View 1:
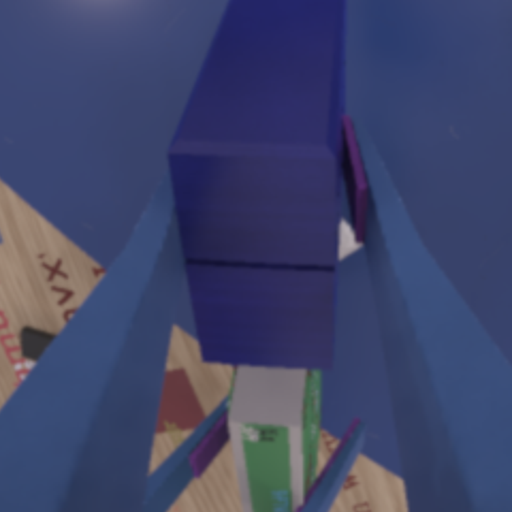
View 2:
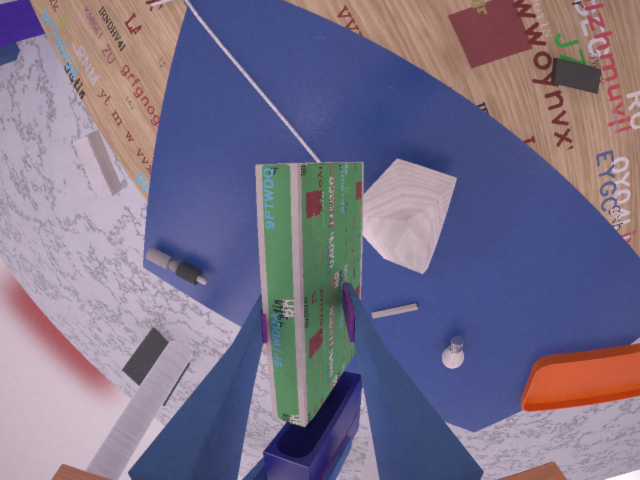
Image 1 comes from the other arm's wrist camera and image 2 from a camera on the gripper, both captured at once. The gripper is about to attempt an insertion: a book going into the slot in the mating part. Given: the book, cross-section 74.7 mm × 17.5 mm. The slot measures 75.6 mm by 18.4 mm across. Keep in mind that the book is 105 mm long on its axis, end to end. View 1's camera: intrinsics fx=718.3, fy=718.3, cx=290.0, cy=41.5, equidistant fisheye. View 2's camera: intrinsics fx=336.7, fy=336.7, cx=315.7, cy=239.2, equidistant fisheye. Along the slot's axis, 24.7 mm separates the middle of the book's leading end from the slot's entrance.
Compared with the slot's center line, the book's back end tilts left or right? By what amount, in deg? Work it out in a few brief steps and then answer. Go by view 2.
Leading end at (321,377)
50 mm back along its center line: (321,287)
If it were straight, that would be at (320,287)
The difference has a component of 0.8 px right
At about 2.23 px/mm, that's 0.8 / 2.23 = 0.4 mm
Its back end leans asin(0.4 / 50) = 0° that way
So: 0°
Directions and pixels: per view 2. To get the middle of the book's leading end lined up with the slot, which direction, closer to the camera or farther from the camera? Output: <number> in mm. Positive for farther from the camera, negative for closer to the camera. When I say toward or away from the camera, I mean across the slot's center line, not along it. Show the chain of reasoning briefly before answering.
View 2: leading end at (321,377), slot at (319,409)
View 1: leading end at (280,302), slot at (287,226)
Let g be the gap along the axis, d the offset away from view 2's camera, and s the offset to the right in view 2
s ≈ 1.5 mm
In view 2 it looks 16.8 mm out along the axis: 0.74 g + 0.67 d = 16.8
In view 1 it looks 19.2 mm out along the axis: 0.75 g - 0.57 d - 0.34 s = 19.2
Solving: g = 24.6 mm, d = -2.1 mm
So: 2.1
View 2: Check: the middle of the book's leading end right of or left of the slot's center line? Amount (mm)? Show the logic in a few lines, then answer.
Leading end at (321,377), slot at (319,409)
Gap along the axis ≈ 24.7 mm
Pushed straight in, it lands at (322,411)
Its miss has a component of 2.7 px right
Scale that way ≈ 1.83 px/mm
Offset = 2.7 / 1.83 = 1.5 mm
So: 1.5 mm right
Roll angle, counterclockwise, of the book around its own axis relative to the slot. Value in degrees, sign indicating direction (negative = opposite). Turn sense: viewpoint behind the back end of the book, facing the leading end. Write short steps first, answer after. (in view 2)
Across its leading end, its midline runs from (307,373) to (336,380)
Matched to the slot, that would run from (307,373) to (336,380)
So it's rolled about 0°
So: 0
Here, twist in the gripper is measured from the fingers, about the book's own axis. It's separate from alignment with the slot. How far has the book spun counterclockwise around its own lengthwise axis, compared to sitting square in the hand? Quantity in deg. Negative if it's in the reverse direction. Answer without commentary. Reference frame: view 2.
-25
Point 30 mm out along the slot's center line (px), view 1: (290,313)
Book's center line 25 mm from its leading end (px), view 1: (283,363)
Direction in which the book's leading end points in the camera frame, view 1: [-0.02, -0.89, -0.45]
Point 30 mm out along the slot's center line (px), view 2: (318,366)
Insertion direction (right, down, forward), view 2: [0.02, 0.97, 0.23]
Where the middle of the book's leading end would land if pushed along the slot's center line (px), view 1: (276,229)
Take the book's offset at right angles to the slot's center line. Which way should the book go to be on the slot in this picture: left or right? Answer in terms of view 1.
right
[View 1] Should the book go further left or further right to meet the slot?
right
